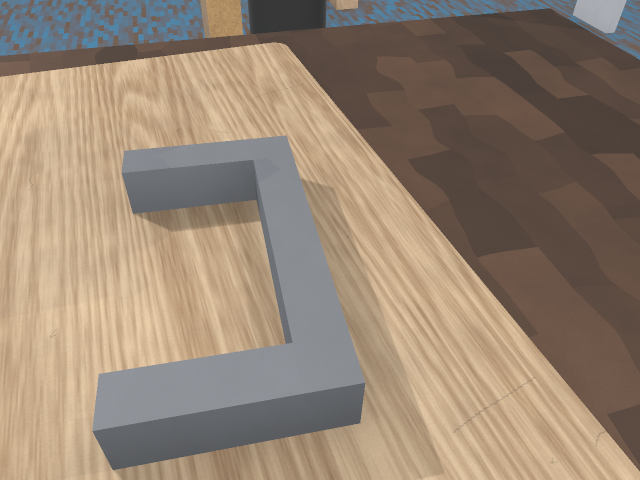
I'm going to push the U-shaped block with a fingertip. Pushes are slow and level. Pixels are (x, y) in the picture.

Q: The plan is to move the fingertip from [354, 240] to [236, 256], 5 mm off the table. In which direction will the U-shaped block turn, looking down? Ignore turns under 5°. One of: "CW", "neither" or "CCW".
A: CCW
